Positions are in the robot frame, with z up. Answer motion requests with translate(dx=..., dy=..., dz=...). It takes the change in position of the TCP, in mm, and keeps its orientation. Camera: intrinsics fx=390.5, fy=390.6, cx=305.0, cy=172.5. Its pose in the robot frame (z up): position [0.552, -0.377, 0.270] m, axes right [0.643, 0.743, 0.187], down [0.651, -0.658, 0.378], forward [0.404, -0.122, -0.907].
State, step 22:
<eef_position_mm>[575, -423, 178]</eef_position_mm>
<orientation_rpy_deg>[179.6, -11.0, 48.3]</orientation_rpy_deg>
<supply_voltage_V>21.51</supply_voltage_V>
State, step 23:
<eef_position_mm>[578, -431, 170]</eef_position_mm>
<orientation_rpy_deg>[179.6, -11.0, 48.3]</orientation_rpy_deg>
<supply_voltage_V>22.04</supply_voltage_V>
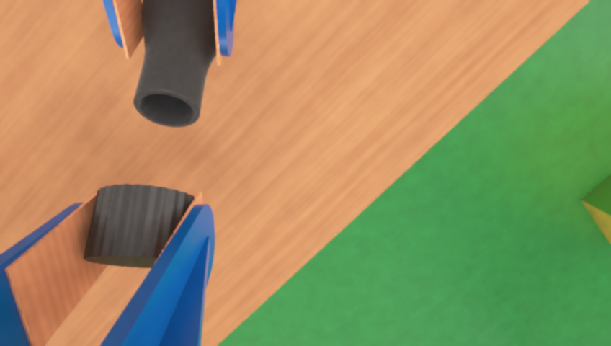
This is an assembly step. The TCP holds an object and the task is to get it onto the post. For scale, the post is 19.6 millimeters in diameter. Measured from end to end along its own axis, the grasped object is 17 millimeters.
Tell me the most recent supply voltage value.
22.04 V
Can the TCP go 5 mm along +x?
translate(dx=5, dy=0, dz=0)
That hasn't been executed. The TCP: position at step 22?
[575, -423, 178]
